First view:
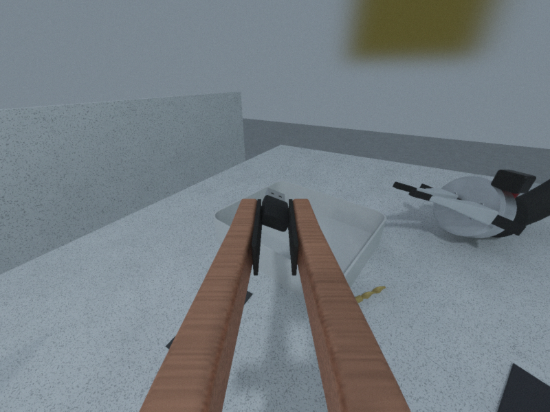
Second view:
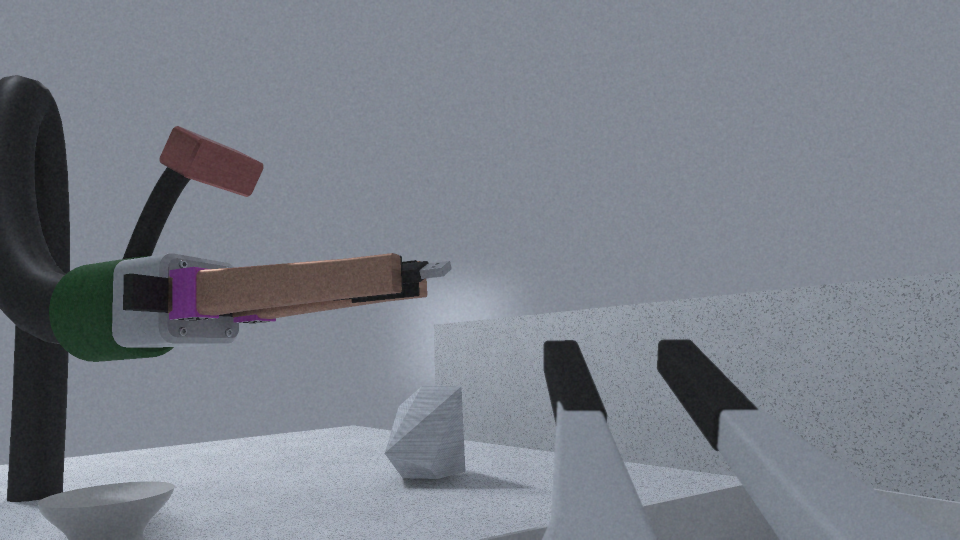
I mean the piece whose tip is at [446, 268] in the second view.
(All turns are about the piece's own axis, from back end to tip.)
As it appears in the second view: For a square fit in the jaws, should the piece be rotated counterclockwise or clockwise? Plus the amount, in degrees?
Clockwise, 24 degrees
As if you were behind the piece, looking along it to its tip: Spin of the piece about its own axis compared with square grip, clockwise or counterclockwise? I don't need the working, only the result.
Clockwise
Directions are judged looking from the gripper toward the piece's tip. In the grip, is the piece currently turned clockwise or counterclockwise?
Clockwise
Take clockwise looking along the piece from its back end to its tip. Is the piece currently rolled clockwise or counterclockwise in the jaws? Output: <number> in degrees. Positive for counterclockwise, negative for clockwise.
-24
